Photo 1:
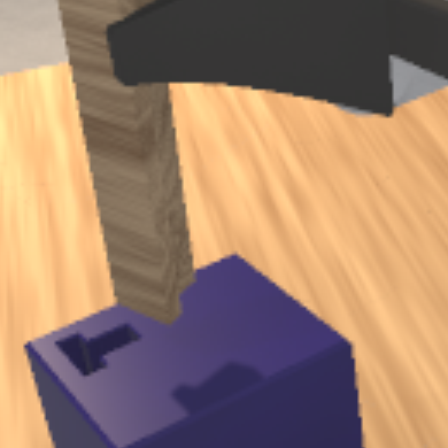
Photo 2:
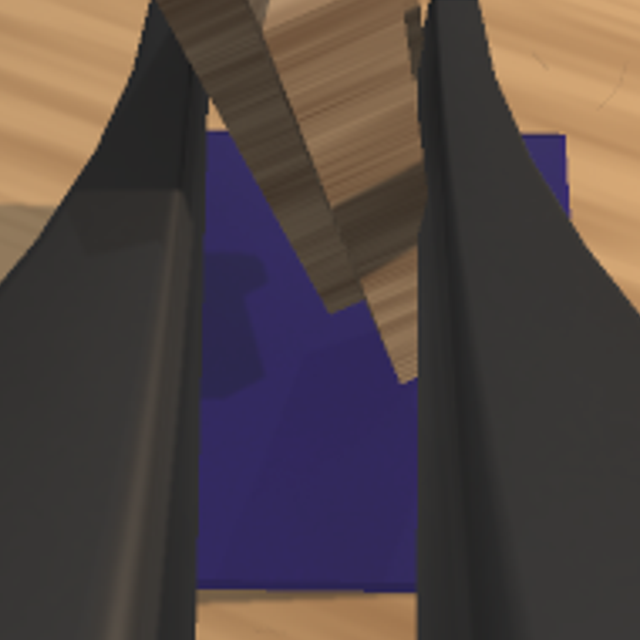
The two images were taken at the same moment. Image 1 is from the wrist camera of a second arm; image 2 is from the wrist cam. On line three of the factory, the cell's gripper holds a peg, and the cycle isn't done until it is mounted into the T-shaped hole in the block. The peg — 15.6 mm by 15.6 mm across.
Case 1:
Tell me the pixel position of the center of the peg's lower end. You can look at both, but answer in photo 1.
(164, 297)
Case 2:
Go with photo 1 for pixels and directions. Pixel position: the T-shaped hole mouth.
(102, 344)
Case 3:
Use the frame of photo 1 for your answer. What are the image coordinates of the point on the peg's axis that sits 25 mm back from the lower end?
(150, 209)
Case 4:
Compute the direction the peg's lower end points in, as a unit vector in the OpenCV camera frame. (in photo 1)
[0.05, 0.79, 0.61]
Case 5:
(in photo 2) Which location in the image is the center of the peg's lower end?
(399, 314)
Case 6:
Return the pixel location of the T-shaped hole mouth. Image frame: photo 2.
(465, 231)
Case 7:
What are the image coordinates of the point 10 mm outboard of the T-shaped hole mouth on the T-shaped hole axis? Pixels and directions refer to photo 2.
(474, 210)
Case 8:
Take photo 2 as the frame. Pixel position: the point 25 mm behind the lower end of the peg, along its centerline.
(384, 264)
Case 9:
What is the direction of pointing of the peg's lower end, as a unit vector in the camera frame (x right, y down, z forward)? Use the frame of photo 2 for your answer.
[0.13, 0.37, 0.92]
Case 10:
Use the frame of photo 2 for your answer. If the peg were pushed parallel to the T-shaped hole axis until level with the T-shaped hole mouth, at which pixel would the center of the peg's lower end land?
(393, 332)
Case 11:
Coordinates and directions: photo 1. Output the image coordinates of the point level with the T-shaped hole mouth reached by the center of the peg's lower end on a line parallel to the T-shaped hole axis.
(173, 339)
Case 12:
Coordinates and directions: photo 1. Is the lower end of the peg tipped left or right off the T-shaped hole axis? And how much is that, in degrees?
2 deg left
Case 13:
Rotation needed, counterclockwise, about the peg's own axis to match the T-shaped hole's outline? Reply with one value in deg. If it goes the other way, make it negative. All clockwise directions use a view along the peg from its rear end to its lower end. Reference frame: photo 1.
-23
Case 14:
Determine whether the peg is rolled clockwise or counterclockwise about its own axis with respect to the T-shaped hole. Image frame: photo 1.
counterclockwise
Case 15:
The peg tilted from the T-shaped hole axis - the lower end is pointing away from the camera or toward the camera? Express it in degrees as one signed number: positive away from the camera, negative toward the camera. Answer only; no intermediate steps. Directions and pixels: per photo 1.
7
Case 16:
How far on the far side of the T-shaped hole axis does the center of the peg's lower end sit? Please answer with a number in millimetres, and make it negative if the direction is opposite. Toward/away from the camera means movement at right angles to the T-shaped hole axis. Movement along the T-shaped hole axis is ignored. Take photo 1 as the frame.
-4.8
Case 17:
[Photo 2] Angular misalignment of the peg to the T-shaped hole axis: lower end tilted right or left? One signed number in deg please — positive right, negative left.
8
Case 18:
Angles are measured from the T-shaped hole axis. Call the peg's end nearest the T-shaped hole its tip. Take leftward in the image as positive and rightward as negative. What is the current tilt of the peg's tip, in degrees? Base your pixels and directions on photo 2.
-8°
